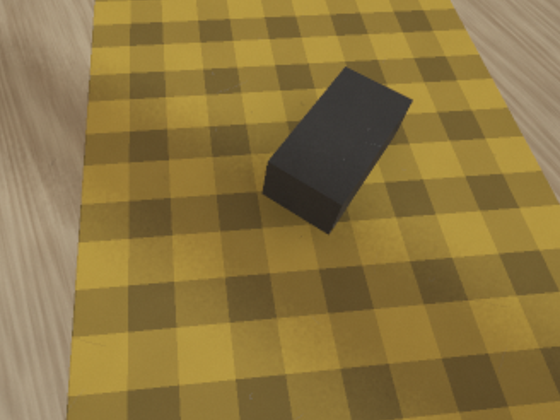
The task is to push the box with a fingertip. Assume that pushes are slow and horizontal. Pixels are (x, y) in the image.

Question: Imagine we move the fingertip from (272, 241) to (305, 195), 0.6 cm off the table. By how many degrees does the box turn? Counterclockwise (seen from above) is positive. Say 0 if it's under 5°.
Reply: 0
